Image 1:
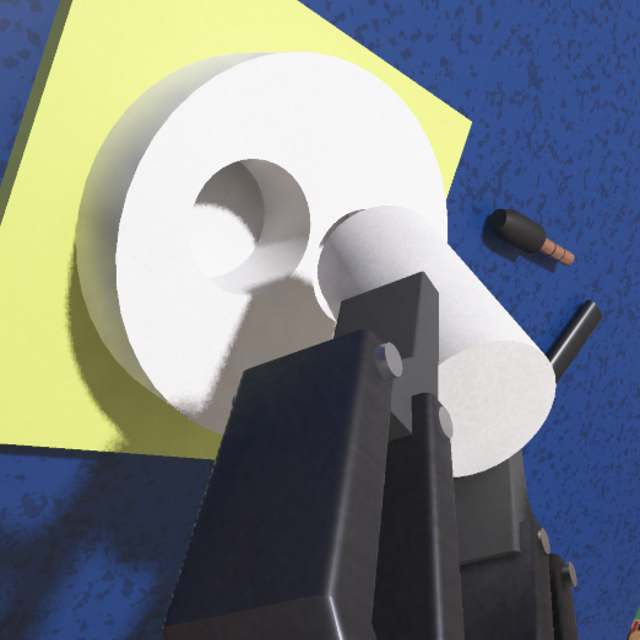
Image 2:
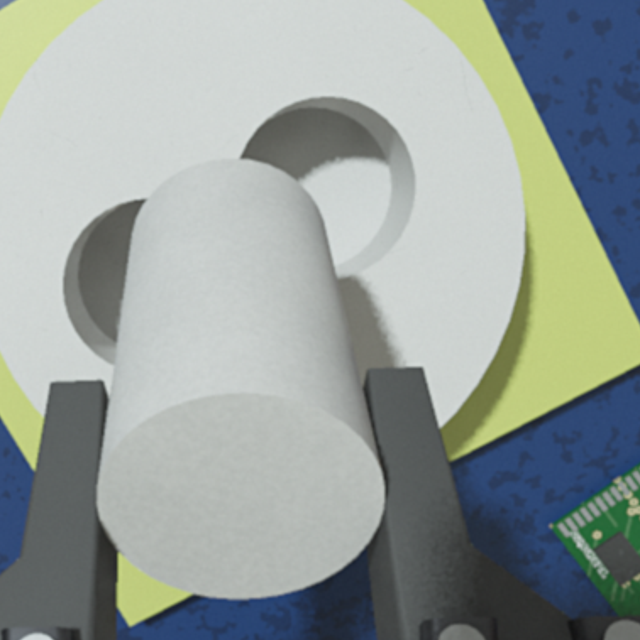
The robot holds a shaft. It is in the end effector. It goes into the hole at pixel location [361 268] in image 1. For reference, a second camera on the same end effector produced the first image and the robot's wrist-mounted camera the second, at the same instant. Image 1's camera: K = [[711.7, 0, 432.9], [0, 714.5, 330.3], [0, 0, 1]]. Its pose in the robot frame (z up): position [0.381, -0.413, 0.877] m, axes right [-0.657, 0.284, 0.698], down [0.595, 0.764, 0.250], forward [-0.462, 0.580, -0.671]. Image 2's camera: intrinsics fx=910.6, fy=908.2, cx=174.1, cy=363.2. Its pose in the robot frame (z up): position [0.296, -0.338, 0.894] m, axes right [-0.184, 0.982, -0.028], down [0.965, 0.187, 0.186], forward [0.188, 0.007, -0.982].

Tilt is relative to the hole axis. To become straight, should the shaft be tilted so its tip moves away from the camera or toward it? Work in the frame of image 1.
It should be tilted so its tip moves toward the camera.
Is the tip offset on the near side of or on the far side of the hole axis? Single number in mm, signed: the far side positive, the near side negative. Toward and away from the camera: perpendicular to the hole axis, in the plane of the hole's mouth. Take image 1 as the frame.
-20.2
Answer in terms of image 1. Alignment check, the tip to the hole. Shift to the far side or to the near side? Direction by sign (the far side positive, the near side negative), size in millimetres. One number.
20.2
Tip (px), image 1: [380, 265]
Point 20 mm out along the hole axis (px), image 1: [409, 283]
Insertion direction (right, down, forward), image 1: [-0.70, -0.25, 0.67]
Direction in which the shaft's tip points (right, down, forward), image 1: [-0.37, -0.54, 0.76]
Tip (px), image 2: [228, 250]
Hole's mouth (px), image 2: [324, 190]
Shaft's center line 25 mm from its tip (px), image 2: [232, 343]
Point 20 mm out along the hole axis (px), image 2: [340, 189]
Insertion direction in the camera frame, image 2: [0.03, -0.19, 0.98]
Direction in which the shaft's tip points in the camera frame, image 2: [0.03, -0.59, 0.81]
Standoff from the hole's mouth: 29.4 mm
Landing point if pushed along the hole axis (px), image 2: [224, 240]
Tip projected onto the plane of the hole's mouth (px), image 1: [307, 244]
